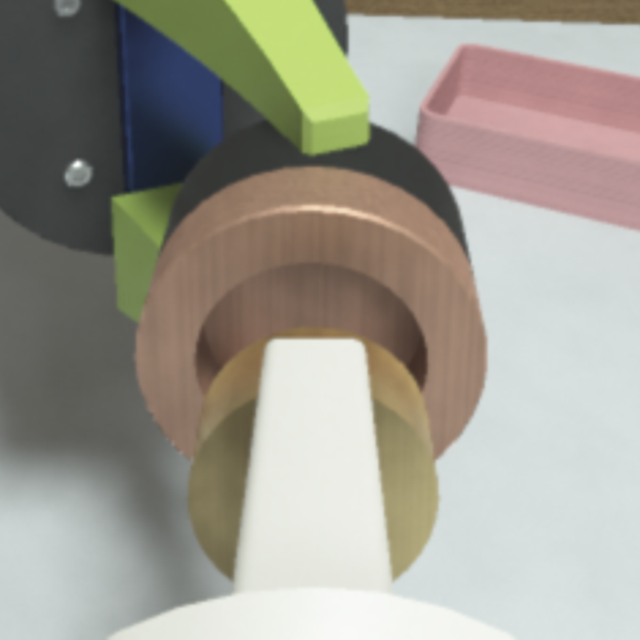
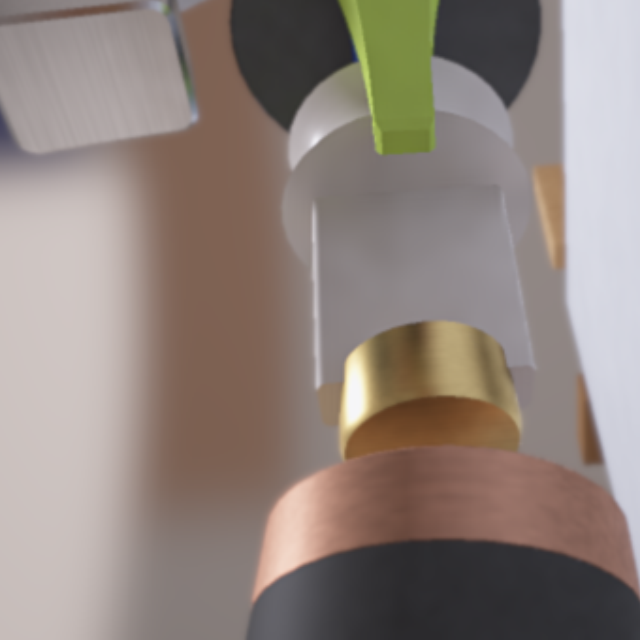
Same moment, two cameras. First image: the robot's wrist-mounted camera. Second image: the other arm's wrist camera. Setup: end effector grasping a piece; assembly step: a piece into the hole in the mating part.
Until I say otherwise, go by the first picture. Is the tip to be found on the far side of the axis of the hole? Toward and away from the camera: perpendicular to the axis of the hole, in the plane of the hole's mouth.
No
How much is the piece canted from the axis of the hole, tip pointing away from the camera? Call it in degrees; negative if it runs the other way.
6
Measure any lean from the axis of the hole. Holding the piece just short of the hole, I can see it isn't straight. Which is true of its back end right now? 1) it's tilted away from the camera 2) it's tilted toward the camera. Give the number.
2
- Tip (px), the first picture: [314, 425]
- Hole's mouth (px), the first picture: [311, 364]
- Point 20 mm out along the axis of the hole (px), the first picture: [306, 500]
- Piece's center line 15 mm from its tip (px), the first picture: [313, 529]
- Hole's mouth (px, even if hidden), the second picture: [448, 542]
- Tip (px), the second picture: [433, 449]
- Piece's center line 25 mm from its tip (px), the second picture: [418, 304]
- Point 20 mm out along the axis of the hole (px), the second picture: [448, 393]
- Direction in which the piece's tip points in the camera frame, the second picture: [0.11, 0.61, -0.79]
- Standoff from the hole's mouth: 12 mm
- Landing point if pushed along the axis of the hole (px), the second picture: [431, 545]
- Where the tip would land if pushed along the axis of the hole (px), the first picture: [316, 350]
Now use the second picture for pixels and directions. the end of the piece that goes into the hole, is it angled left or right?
right
